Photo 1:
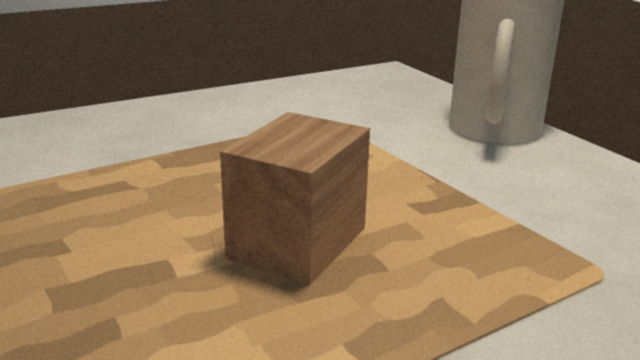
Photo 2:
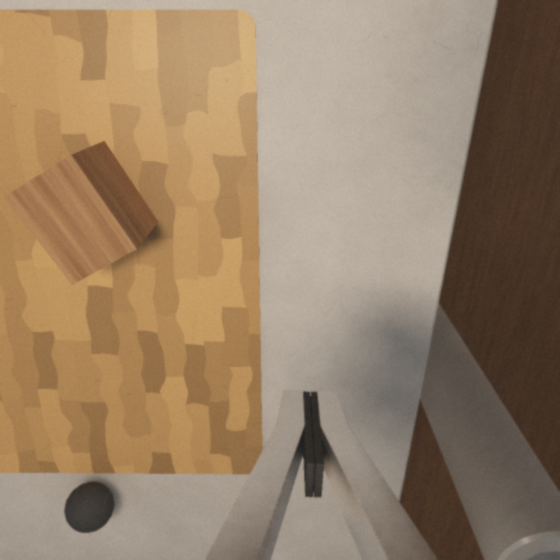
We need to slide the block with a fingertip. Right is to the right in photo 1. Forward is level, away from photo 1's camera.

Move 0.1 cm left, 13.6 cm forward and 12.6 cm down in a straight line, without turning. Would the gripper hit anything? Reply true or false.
false
